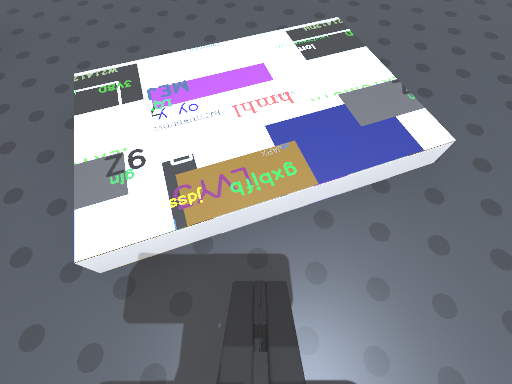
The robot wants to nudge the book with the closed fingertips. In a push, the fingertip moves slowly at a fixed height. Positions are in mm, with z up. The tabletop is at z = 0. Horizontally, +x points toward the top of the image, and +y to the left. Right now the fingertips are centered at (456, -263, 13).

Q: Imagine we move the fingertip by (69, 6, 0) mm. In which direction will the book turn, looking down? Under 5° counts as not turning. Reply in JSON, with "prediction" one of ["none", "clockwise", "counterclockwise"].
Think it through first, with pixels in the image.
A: The push goes from (259, 292) to (249, 165).
In the image, it goes mostly up.
The center of mass is at (245, 116).
The push's line passes through the center of mass.
Pushing up, through the center of mass, slides it with almost no turn.
Answer: {"prediction": "none"}
